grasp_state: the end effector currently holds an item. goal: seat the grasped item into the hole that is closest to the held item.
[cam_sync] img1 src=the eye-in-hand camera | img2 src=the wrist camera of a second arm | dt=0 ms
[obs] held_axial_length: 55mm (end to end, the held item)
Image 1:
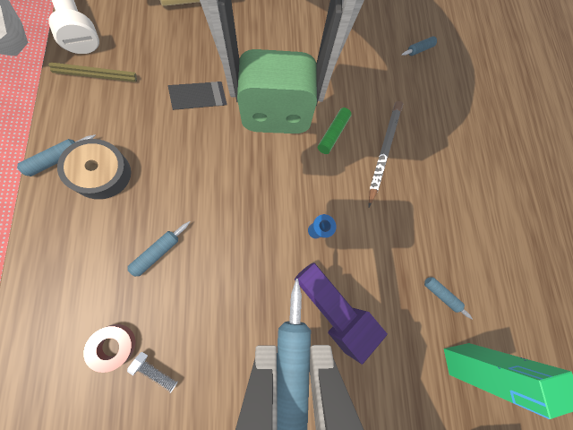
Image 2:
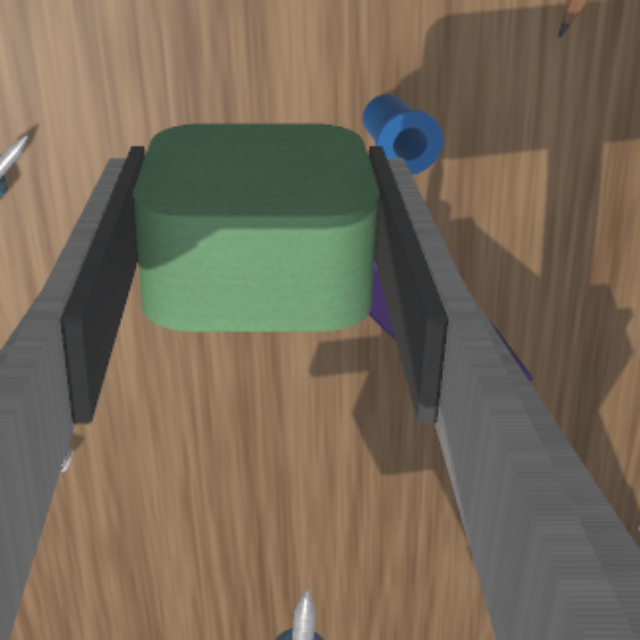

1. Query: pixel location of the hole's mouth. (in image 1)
(293, 118)

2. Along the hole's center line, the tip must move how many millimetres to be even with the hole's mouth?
65.5 mm

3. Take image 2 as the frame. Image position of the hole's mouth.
(306, 257)

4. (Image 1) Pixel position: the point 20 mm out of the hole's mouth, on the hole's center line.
(293, 163)

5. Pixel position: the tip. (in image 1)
(297, 278)

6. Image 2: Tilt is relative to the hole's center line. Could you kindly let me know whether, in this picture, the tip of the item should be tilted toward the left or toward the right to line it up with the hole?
The tip should be tilted toward the left.

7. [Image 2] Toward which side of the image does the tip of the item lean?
Right

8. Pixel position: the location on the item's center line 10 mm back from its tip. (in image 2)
(303, 630)

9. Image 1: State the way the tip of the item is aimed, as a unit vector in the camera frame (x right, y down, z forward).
[0.06, -0.97, 0.22]

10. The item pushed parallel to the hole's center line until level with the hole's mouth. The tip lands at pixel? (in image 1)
(297, 115)

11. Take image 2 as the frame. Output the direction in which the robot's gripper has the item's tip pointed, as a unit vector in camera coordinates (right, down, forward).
[0.05, -0.91, -0.40]

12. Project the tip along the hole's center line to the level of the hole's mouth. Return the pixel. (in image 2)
(318, 266)

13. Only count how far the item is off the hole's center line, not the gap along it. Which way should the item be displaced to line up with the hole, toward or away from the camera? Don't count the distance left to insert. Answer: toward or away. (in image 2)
away

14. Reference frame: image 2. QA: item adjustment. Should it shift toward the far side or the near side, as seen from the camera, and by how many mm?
Far side, 2.3 mm

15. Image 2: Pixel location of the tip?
(307, 591)

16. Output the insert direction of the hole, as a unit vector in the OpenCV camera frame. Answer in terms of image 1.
[0.01, -0.98, 0.21]

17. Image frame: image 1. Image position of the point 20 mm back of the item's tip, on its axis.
(294, 338)

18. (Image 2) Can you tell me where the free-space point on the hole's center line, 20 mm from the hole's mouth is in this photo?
(303, 370)
